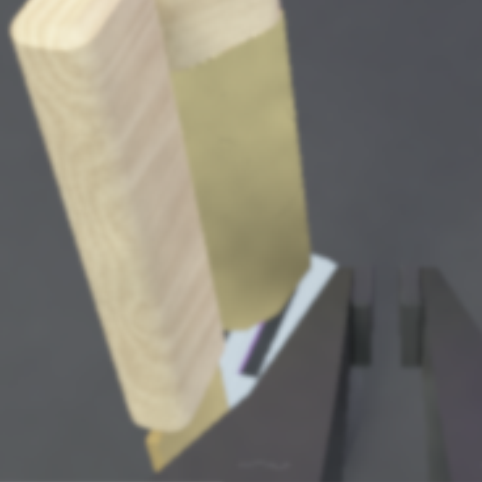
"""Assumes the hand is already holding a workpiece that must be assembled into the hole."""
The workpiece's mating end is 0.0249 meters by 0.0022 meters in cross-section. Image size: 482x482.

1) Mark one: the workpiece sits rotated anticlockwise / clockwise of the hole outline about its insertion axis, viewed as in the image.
clockwise
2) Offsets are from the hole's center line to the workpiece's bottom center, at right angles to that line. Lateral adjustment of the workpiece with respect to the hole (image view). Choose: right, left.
Right
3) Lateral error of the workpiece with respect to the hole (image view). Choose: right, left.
Left
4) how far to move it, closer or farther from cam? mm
farther, 8 mm
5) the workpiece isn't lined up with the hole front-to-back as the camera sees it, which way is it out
forward, toward the camera
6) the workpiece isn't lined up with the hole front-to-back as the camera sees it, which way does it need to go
back, away from the camera
